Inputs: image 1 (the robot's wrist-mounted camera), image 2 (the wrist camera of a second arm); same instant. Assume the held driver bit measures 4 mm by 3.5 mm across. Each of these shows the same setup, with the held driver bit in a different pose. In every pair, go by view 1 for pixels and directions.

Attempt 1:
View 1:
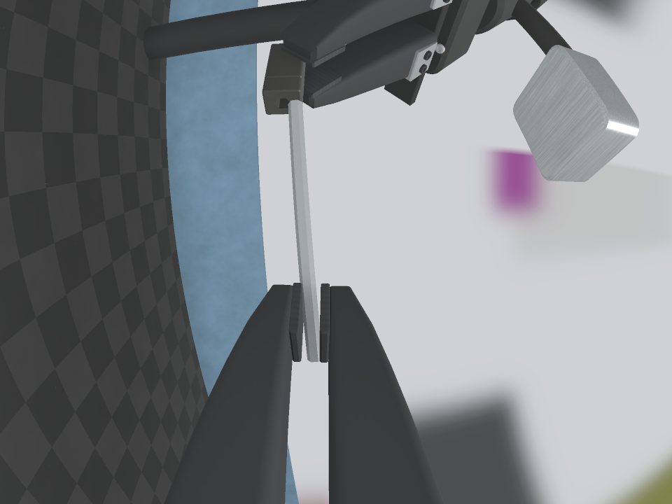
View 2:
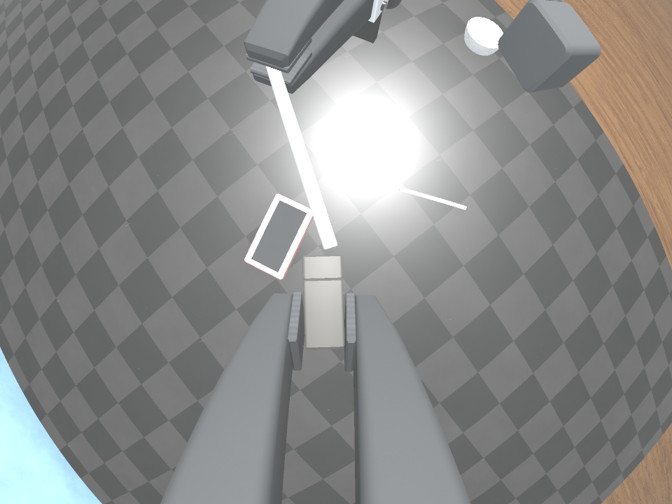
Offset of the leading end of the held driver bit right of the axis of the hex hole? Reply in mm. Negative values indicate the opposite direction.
+4

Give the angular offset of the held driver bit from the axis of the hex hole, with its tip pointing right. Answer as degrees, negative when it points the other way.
-7
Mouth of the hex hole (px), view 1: [282, 103]
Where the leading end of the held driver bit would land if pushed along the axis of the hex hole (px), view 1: [295, 97]
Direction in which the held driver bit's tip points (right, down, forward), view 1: [-0.09, -1.00, 0.05]

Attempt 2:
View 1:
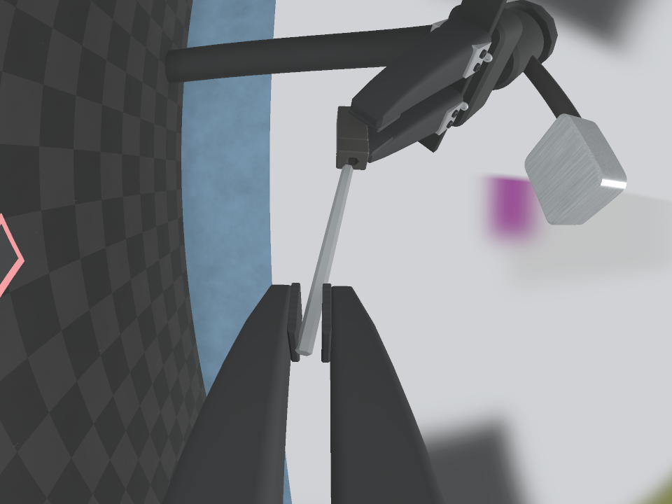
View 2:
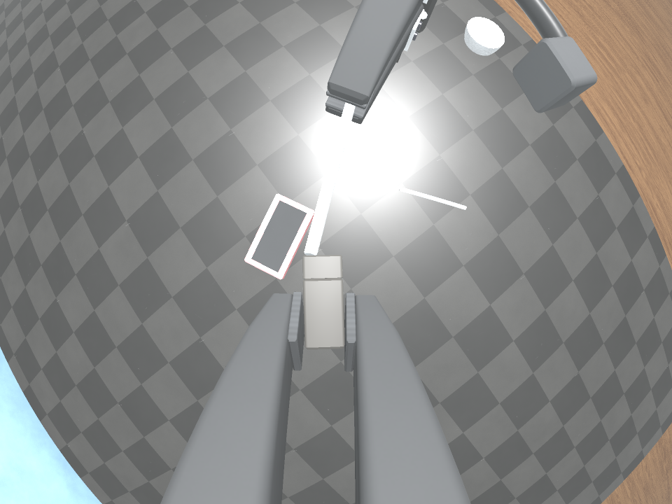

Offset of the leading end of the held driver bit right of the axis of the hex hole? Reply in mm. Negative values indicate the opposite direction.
-2

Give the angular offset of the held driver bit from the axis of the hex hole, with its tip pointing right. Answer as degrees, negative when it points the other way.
+9
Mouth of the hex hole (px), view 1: [352, 161]
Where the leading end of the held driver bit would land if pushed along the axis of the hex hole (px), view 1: [347, 166]
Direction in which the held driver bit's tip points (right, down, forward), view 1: [0.17, -0.76, 0.63]

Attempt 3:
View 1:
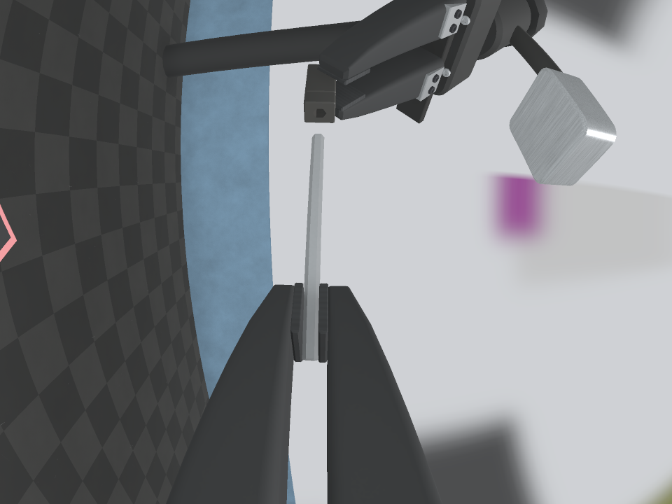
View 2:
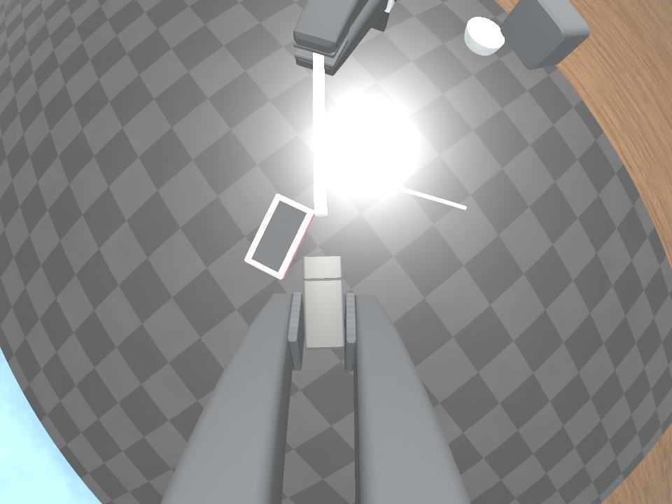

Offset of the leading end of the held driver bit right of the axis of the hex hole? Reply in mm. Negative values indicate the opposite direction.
0

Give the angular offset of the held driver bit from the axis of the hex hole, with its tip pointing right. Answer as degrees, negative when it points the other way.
0
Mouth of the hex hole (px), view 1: [319, 113]
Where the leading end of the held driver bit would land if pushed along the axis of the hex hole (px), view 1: [319, 113]
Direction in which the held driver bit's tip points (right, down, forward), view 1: [0.00, -0.91, 0.41]

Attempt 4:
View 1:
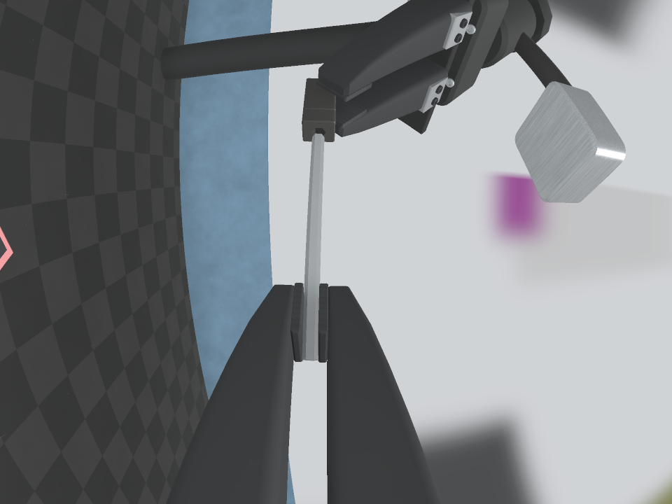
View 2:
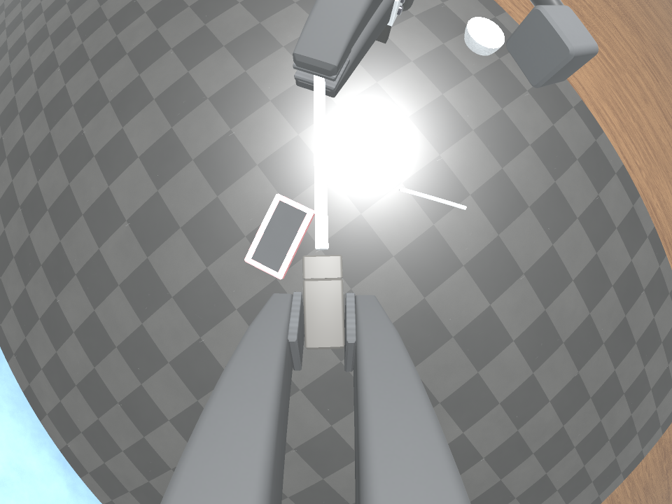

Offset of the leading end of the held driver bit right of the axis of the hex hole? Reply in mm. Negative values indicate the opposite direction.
0

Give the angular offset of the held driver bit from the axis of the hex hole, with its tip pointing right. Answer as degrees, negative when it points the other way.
0
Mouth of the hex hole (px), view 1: [318, 132]
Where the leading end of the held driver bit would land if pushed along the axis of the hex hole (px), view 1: [318, 132]
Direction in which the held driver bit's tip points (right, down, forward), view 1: [0.00, -0.91, 0.40]

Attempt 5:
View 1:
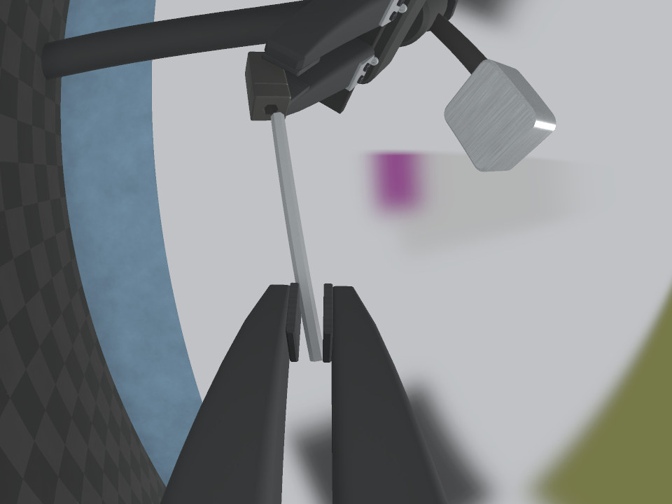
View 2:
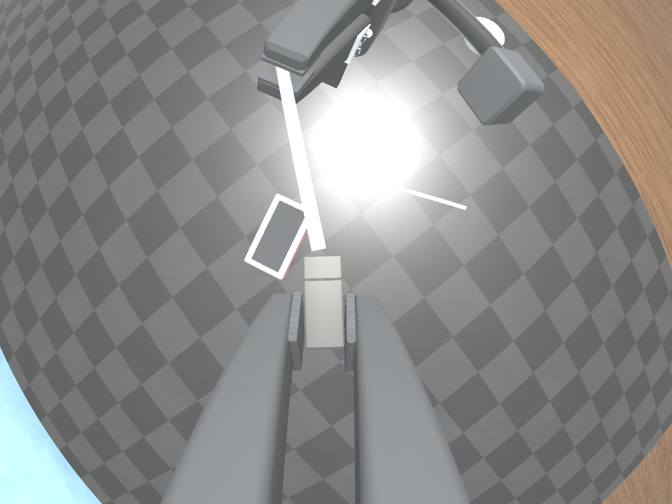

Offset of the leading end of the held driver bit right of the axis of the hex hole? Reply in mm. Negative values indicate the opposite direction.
+2

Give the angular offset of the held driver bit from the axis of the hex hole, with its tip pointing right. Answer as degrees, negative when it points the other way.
+3
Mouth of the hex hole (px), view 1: [270, 109]
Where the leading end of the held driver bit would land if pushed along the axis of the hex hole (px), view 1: [276, 111]
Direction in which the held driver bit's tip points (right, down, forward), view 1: [-0.19, -0.97, 0.16]
